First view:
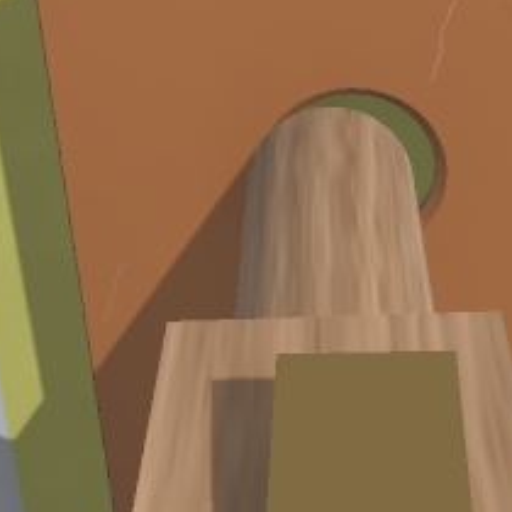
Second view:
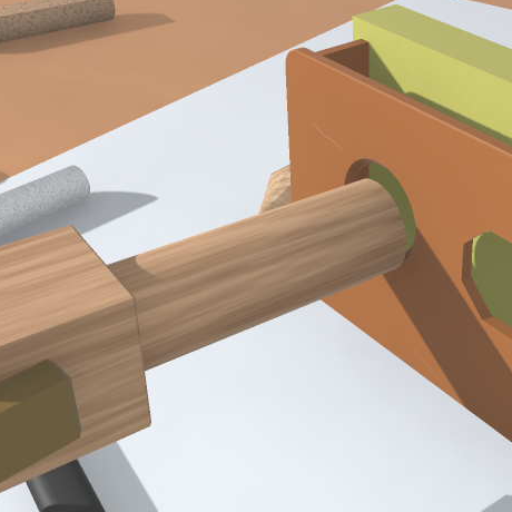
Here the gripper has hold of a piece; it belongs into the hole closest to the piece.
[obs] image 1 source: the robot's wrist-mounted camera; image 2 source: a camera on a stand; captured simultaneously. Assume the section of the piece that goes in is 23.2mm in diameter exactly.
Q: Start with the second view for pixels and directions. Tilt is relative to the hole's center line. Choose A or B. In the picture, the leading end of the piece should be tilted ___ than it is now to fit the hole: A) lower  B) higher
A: B
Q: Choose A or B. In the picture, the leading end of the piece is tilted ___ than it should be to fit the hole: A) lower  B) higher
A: A
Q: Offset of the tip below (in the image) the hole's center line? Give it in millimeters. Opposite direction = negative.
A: 2.9
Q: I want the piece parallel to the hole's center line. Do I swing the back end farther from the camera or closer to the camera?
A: closer
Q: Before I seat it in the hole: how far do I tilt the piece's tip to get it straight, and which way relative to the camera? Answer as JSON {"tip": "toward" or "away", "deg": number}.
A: {"tip": "away", "deg": 3}
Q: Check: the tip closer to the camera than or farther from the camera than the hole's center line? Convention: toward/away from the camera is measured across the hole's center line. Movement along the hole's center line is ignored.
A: farther
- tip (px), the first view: (331, 184)
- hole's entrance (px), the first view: (352, 176)
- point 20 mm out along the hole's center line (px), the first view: (354, 247)
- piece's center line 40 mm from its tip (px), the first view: (335, 321)
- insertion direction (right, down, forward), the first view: [-0.04, -0.56, 0.83]
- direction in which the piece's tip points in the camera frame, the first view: [-0.05, -0.50, 0.87]
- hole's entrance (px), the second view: (378, 211)
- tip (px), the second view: (377, 224)
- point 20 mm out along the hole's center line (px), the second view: (312, 240)
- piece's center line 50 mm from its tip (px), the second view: (188, 294)
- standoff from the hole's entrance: 1.0 mm
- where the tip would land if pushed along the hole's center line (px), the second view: (380, 223)
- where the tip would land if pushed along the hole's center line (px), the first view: (331, 181)
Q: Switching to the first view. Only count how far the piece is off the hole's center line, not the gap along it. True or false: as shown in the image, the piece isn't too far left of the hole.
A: False
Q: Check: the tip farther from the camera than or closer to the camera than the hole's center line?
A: farther
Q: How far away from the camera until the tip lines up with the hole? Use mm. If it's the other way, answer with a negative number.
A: -0.8
